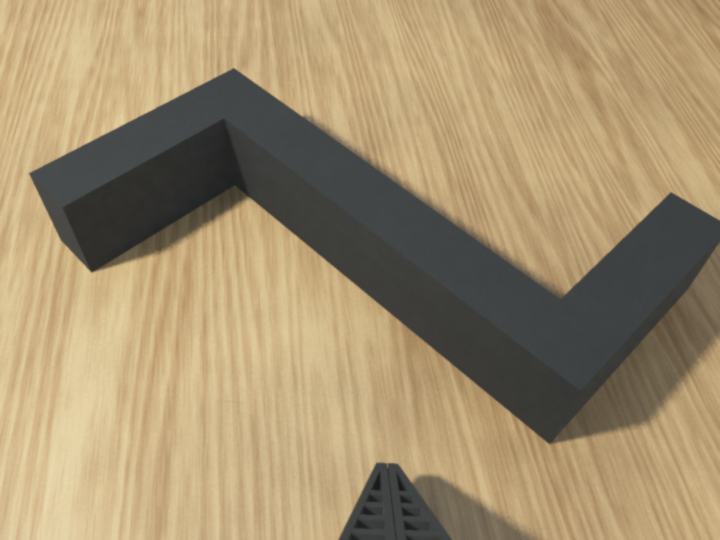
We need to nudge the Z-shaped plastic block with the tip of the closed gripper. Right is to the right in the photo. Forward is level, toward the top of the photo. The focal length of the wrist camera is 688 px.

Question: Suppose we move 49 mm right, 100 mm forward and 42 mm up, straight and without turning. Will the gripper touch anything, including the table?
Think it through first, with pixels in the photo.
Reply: Path of the gripper's tip: [385, 495] to [553, 112]
Height above the table: 7 mm to 49 mm
After 45 mm, a finger hits the Z-shaped plastic block at [466, 305].
Answer: Yes.

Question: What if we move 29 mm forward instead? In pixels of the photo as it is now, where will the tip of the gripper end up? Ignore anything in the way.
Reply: [383, 391]

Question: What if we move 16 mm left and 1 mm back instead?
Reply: [321, 496]
